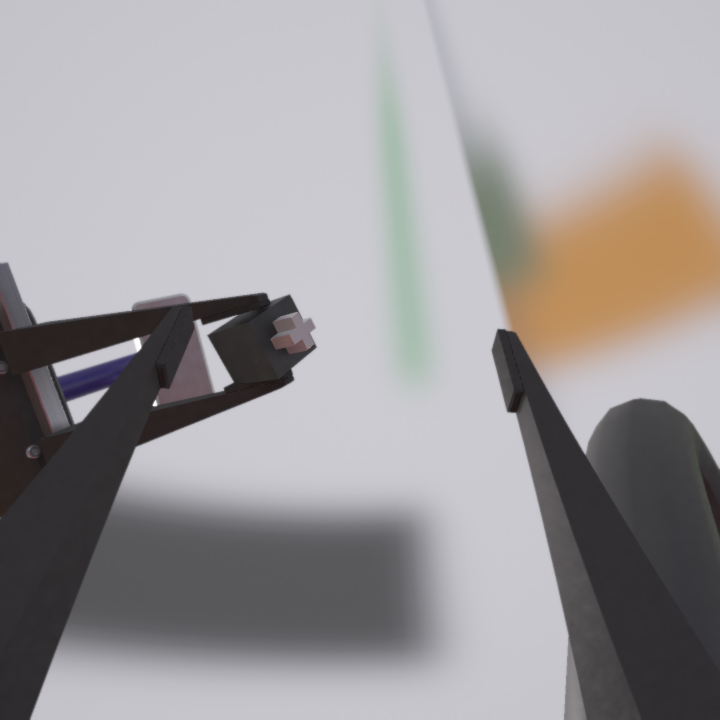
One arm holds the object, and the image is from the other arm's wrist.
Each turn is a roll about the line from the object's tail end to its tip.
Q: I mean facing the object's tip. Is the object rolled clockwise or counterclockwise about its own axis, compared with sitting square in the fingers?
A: counterclockwise
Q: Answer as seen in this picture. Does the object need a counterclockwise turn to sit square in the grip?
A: no
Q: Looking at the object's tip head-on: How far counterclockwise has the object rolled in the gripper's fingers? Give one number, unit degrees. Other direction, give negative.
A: 13
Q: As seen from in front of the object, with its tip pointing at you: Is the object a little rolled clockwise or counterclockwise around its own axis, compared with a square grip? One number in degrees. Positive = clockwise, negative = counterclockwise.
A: -13
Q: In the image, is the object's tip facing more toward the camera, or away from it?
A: toward
